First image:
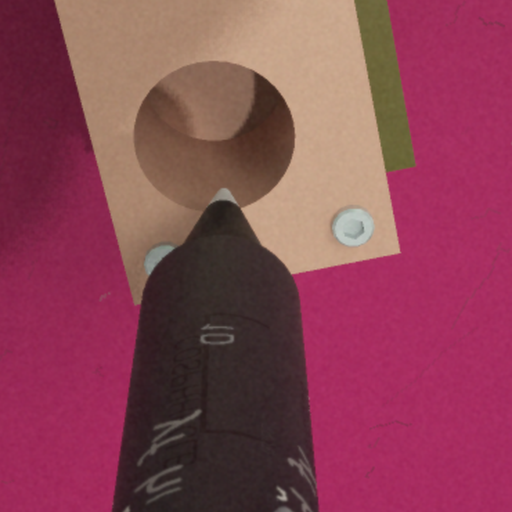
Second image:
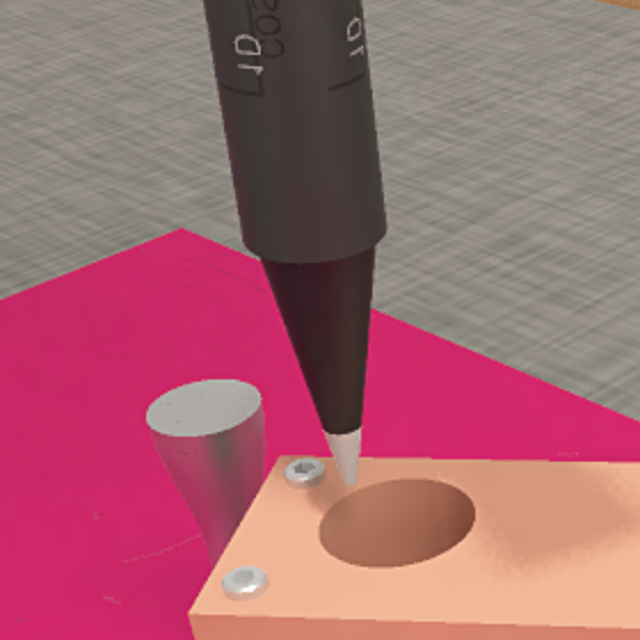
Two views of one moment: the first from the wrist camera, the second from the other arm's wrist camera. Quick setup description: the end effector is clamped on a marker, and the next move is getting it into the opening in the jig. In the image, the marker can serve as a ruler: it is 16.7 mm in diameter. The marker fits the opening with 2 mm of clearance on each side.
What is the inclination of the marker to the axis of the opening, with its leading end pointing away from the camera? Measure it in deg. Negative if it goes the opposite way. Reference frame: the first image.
2.2
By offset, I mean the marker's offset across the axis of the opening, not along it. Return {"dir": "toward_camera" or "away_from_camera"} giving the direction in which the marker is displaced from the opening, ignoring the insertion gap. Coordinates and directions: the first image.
{"dir": "away_from_camera"}
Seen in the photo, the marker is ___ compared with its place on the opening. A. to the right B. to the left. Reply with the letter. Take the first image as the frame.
A
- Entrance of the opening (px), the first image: [214, 138]
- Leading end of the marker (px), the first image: [223, 194]
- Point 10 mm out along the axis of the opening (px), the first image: [214, 166]
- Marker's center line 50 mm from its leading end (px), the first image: [219, 374]
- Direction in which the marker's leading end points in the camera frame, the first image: [-0.05, -0.35, 0.93]
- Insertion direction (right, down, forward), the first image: [-0.07, -0.39, 0.92]
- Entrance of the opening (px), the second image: [397, 521]
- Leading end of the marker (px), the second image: [350, 482]
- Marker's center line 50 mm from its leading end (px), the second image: [298, 107]
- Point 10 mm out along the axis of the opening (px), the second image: [386, 457]
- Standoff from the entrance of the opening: 6.0 mm
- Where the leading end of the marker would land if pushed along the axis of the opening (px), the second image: [357, 520]
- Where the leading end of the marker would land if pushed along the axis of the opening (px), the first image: [223, 176]
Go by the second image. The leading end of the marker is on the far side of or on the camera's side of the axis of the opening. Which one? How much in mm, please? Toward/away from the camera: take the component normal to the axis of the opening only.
Far side, 1.9 mm
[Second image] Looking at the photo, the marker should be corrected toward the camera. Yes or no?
Yes
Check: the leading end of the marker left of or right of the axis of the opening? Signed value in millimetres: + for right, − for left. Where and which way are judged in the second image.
-5.1
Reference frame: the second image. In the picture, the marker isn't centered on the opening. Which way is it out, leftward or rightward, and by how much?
Leftward, 5.1 mm
